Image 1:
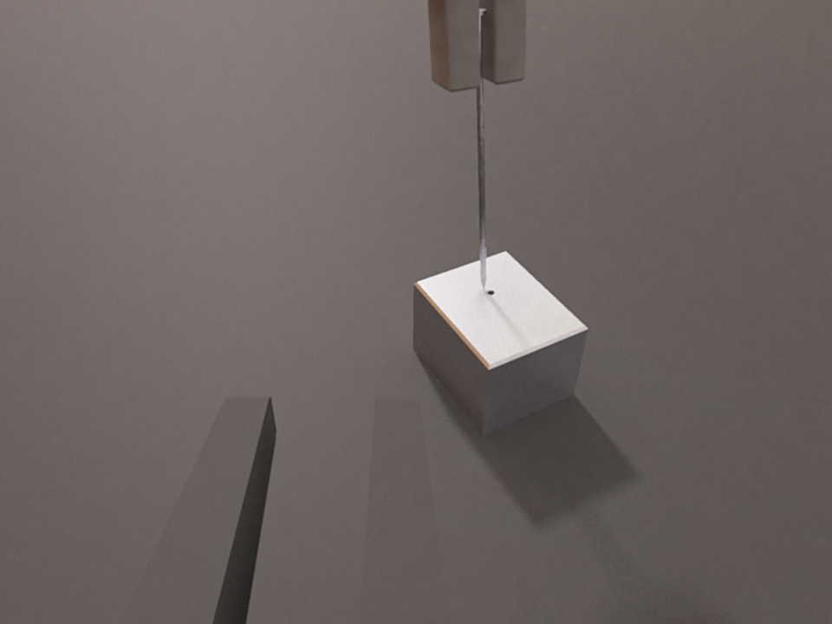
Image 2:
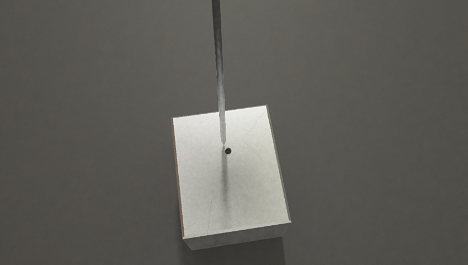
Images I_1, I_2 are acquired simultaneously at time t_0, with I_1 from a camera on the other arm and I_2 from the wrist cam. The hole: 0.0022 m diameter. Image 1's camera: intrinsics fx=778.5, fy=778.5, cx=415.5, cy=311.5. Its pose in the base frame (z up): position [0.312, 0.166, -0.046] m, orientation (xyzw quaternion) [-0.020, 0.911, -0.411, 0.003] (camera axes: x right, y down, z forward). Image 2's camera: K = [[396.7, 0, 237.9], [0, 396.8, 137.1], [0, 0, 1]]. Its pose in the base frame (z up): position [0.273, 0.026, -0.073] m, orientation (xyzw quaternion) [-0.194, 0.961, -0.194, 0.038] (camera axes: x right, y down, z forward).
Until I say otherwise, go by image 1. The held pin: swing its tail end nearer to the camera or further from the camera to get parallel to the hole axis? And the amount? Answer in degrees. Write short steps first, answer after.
If it were straight, the held pin would be seen about 51° from end-on
It's seen about 61° from end-on
Its tail end leans 61 - 51 = 10° further from the camera, so its tip points nearer to the camera
=> Nearer, 10°

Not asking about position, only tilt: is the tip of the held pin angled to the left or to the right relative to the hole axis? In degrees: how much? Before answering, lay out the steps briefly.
Tip at (483, 288)
50 mm back along its center line: (480, 129)
If it were straight, that would be at (496, 142)
The difference has a component of 17.5 px to the left
At about 3.74 px/mm, that's 17.5 / 3.74 = 4.7 mm
Its tail end leans asin(4.7 / 50) = 5° that way, so its tip points to the right
=> Right, 5°

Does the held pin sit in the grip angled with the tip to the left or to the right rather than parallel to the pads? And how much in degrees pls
0°

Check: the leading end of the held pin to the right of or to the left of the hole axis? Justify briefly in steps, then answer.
Tip at (483, 288), hole at (490, 292)
Gap along the axis ≈ 0.2 mm
Pushed straight in, it lands at (483, 289)
Its miss has a component of 7.5 px to the left
Scale that way ≈ 3.29 px/mm
Offset = 7.5 / 3.29 = 2.3 mm
=> Left

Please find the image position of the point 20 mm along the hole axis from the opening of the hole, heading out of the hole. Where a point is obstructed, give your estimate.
(495, 239)

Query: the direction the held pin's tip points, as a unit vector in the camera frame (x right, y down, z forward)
[0.06, 0.86, 0.51]

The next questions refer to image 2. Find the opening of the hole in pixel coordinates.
(227, 150)

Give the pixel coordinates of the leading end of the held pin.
(223, 144)

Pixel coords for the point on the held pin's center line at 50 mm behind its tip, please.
(217, 28)

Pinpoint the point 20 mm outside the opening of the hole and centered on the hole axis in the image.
(226, 126)

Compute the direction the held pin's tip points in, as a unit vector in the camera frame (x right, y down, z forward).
[0.00, 0.56, 0.83]

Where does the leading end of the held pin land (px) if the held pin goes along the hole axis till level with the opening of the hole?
(223, 144)
